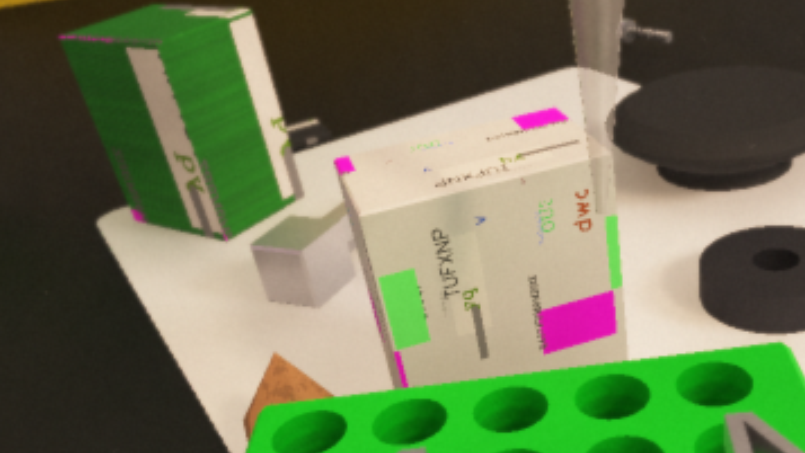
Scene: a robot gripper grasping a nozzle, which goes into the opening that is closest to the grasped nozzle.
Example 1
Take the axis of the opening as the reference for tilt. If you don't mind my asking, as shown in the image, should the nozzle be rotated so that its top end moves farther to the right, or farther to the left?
Its top end should move 4° farther to the left.

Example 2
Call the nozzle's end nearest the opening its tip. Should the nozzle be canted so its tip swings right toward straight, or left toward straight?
Right

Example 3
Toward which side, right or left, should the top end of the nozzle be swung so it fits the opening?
left

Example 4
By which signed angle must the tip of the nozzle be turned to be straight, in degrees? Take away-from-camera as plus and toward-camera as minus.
+10°

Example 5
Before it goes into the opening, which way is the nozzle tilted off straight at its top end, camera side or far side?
Far side

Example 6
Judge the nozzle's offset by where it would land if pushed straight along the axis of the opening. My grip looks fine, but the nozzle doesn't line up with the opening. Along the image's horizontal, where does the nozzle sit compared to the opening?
To the right of it.
